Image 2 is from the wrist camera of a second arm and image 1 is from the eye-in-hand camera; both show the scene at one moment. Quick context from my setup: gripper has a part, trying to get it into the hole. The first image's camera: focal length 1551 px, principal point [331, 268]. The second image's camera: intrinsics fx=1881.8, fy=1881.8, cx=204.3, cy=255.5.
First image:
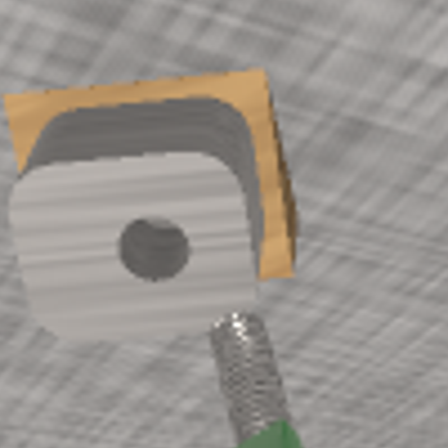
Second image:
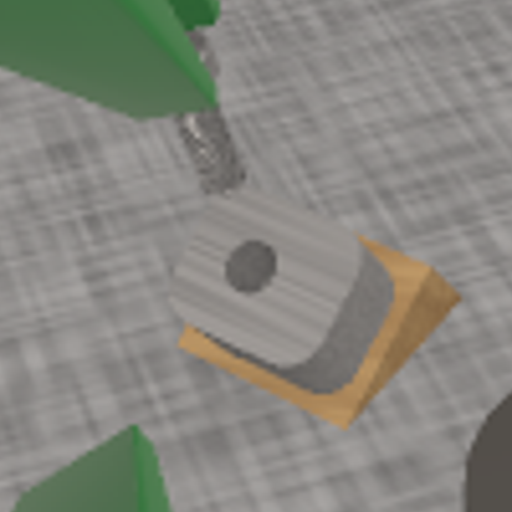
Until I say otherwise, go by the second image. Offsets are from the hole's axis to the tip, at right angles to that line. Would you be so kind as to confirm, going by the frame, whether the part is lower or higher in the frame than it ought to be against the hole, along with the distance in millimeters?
Higher, 10.8 mm
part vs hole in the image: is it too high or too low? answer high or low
high
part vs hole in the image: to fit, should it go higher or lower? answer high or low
low
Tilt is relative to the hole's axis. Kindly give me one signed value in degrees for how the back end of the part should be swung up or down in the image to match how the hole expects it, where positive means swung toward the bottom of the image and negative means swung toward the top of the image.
+29°
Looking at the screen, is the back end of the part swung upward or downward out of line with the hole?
upward
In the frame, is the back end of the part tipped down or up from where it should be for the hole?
up
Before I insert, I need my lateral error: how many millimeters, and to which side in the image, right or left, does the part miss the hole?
2.4 mm, left
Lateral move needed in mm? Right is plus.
2.4 mm
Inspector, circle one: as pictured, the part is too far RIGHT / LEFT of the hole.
Left
